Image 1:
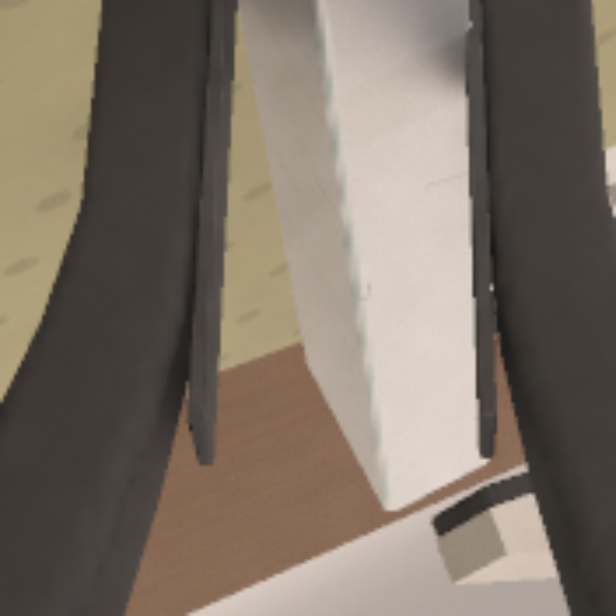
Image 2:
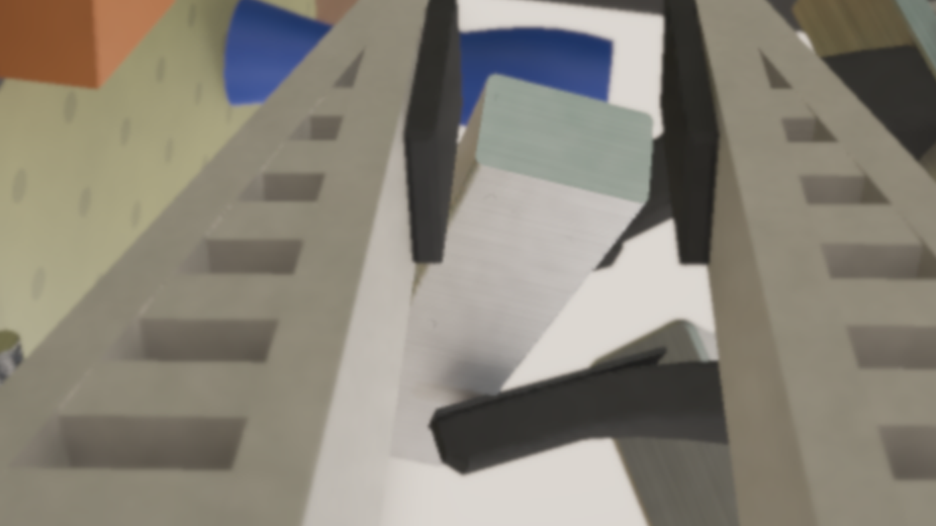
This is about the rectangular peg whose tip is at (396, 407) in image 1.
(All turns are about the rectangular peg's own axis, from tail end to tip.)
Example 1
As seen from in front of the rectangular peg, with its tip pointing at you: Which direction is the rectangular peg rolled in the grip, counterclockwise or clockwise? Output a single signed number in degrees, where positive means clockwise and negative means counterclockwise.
27
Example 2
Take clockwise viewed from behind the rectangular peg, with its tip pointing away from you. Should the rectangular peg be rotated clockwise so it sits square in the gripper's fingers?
yes
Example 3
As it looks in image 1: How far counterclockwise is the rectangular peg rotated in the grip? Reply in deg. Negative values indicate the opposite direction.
27
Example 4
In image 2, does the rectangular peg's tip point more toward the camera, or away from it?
toward
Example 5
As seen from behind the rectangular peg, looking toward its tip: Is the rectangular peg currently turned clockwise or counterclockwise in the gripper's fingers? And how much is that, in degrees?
27° counterclockwise
